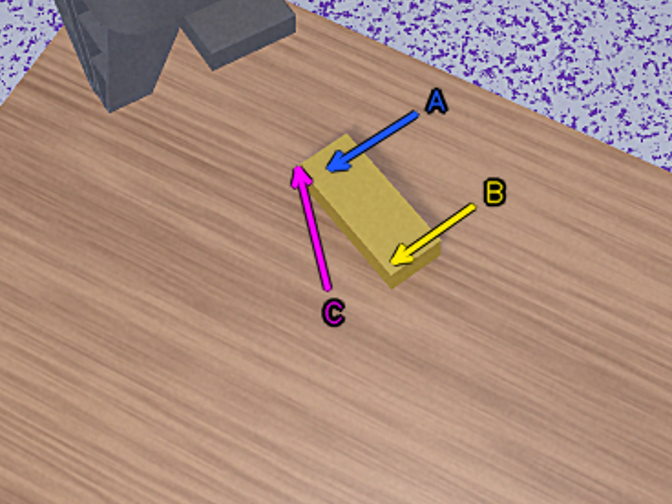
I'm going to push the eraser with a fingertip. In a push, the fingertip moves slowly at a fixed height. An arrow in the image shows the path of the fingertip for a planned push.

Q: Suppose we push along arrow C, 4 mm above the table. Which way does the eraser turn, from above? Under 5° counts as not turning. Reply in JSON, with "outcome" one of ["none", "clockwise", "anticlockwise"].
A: {"outcome": "clockwise"}
